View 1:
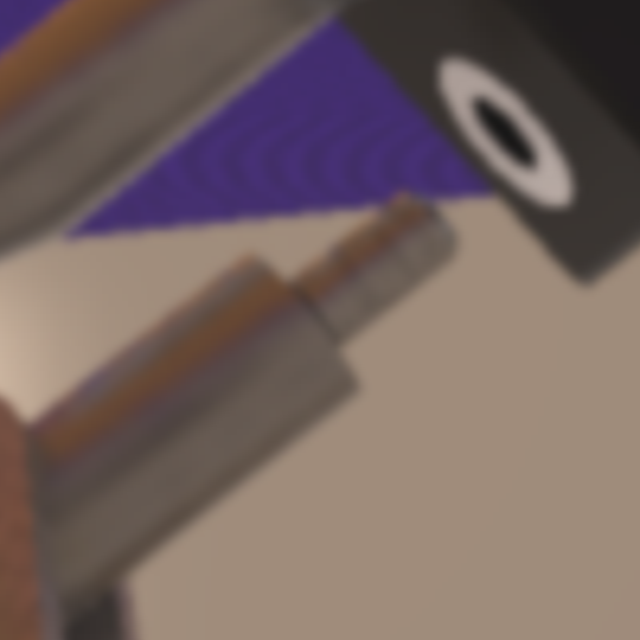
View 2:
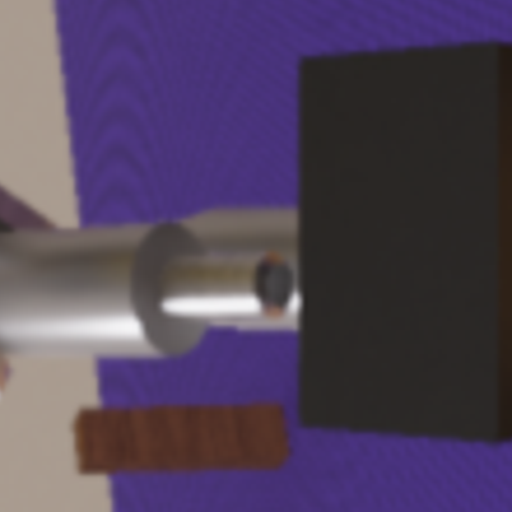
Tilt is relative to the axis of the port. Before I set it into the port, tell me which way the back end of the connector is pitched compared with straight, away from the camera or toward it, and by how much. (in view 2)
Away from the camera by 2°
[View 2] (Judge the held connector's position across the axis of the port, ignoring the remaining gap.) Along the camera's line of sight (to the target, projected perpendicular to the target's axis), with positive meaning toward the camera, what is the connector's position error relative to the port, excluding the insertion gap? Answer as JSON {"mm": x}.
{"mm": 1.3}
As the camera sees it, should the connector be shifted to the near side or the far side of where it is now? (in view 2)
the far side
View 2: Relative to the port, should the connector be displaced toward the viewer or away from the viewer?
Away from the viewer
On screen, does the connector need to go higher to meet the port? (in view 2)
Yes
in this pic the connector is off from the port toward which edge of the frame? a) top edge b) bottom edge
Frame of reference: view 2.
b
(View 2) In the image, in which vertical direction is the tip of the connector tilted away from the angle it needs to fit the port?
Up
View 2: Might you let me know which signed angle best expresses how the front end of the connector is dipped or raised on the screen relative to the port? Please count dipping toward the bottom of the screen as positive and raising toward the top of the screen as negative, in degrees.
-2°
